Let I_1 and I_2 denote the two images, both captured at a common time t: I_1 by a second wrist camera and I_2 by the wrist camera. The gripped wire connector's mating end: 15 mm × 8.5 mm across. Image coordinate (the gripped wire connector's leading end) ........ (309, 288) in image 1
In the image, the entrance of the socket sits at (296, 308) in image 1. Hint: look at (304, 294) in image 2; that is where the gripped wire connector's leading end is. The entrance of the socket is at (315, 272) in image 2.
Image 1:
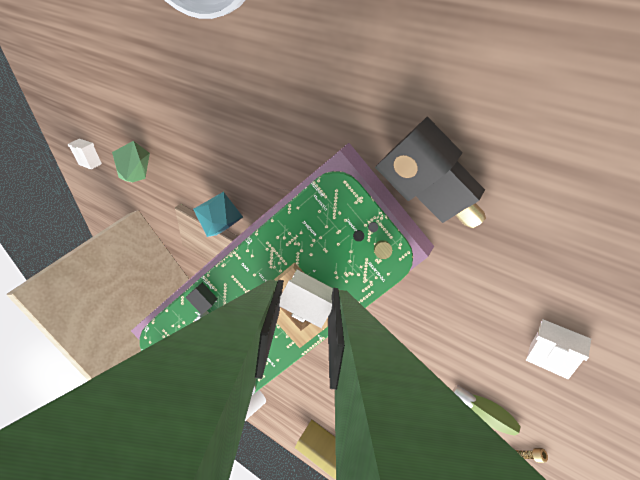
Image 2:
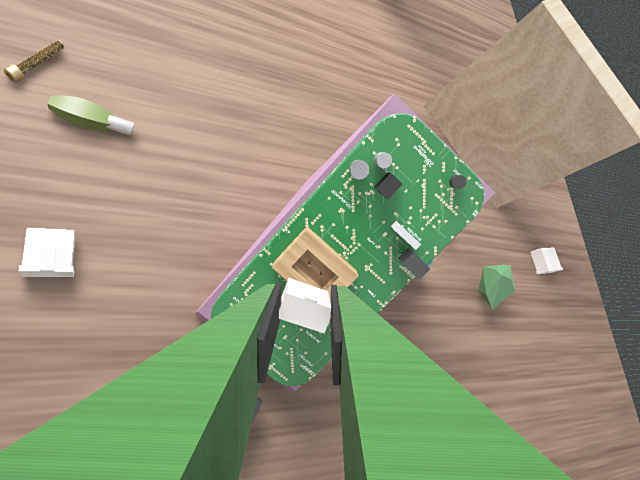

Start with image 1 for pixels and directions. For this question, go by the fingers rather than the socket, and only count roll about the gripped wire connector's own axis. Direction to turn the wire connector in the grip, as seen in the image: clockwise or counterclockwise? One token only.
counterclockwise

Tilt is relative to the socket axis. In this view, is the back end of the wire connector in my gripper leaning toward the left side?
Yes

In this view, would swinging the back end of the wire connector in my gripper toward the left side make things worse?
Yes

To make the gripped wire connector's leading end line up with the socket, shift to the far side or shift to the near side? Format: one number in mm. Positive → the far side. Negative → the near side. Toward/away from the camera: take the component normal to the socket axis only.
+8.7

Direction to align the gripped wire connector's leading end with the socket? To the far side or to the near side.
far side

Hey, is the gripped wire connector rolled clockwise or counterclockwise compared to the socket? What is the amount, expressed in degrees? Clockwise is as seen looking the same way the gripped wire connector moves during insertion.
22° counterclockwise

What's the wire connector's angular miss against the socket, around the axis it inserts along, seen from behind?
22 degrees counterclockwise

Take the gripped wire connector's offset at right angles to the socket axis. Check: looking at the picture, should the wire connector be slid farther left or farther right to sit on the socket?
Farther left

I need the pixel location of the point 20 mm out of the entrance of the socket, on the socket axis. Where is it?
(291, 332)

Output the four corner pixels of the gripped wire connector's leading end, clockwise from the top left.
(296, 269), (333, 288), (322, 308), (286, 289)

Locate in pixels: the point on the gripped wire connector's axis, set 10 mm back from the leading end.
(307, 298)

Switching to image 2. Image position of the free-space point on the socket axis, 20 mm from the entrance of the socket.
(315, 291)

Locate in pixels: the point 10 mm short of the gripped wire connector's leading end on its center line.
(304, 305)

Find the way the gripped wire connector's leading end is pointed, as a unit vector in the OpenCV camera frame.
[-0.04, -0.22, 0.98]

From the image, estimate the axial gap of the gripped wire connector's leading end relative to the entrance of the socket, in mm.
0.5

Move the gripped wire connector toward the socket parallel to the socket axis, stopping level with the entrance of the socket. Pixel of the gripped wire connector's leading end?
(304, 294)

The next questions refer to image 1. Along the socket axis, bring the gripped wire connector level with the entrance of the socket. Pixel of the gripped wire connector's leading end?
(310, 288)

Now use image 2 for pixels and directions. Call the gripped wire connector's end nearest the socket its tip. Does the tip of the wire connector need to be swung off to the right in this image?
Yes.

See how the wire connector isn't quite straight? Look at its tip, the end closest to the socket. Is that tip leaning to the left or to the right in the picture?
Left
